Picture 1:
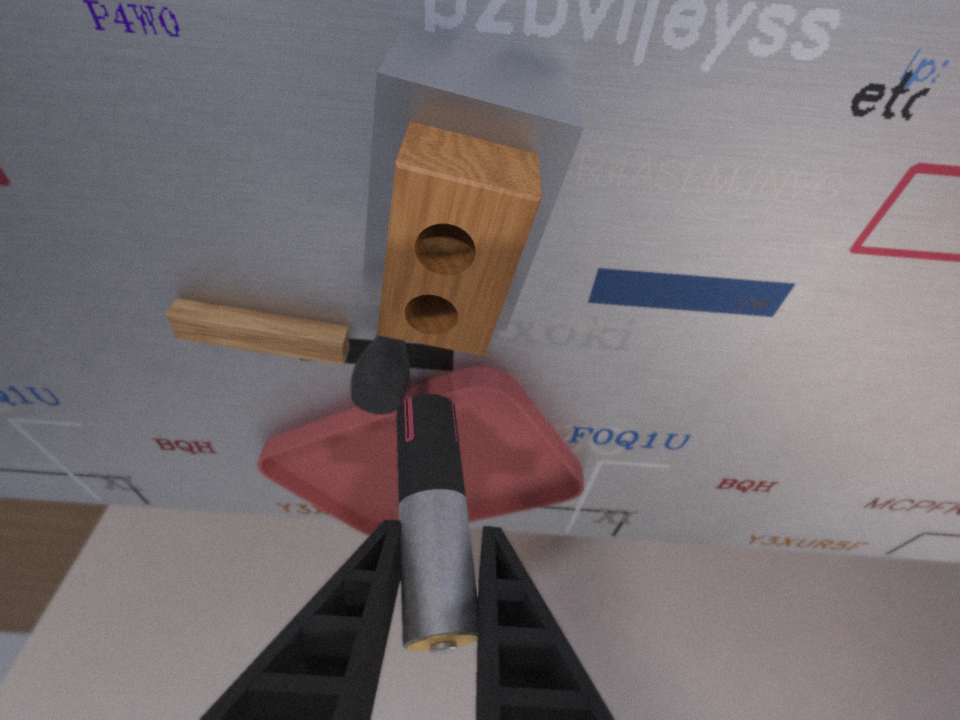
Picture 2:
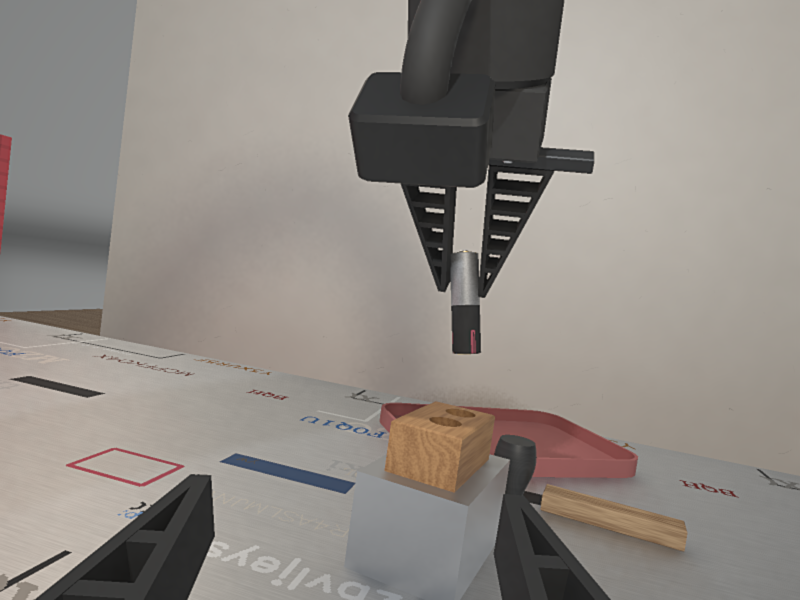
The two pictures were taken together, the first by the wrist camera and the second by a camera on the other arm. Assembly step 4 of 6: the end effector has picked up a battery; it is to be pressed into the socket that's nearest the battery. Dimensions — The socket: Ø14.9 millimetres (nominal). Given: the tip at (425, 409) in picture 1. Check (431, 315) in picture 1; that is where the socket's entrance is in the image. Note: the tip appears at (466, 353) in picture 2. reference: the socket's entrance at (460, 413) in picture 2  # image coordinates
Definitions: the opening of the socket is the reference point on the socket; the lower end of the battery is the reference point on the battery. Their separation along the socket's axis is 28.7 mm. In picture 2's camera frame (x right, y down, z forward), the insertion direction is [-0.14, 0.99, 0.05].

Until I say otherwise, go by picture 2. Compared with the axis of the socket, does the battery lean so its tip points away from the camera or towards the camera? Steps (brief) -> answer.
If it were straight, the battery would be seen about 83° from end-on
It's seen about 87° from end-on
Its tail end leans 87 - 83 = 4° away from the camera, so its tip points towards the camera
Final answer: towards
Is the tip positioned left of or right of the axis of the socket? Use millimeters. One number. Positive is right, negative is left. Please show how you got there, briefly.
Tip at (466, 353), socket at (460, 413)
Gap along the axis ≈ 28.7 mm
Pushed straight in, it lands at (458, 410)
Its miss has a component of 2.5 px left
Scale that way ≈ 2.04 px/mm
Offset = 2.5 / 2.04 = 1.2 mm
Final answer: -1.2
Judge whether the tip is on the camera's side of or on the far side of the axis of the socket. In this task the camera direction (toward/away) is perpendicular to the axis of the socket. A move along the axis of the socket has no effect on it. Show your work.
Picture 2: tip at (466, 353), socket at (460, 413)
Picture 1: tip at (425, 409), socket at (431, 315)
Let g be the gap along the axis, d the offset away from picture 2's camera, and s the offset to the right in picture 2
s ≈ -1.2 mm
In picture 2 it looks 29.1 mm out along the axis: 0.97 g + 0.23 d = 29.1
In picture 1 it looks 22.8 mm out along the axis: 0.68 g + 0.71 d + 0.18 s = 22.8
Solving: g = 28.9 mm, d = 4.8 mm
Final answer: far side
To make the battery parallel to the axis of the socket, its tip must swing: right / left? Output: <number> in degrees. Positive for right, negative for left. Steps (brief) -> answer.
Tip at (466, 353)
50 mm back along its center line: (464, 253)
If it were straight, that would be at (481, 253)
The difference has a component of 17.2 px left
At about 2.03 px/mm, that's 17.2 / 2.03 = 8.5 mm
Its tail end leans asin(8.5 / 50) = 10° that way, so its tip points right
Final answer: -10
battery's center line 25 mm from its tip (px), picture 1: (433, 508)
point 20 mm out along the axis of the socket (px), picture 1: (422, 369)
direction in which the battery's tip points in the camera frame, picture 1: [-0.13, -0.77, 0.63]
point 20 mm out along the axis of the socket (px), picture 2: (466, 372)
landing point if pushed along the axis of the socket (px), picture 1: (437, 328)
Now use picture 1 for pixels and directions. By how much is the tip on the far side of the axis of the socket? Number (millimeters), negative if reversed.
4.6
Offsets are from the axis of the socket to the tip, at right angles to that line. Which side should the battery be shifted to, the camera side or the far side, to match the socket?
The camera side, 4.6 mm.
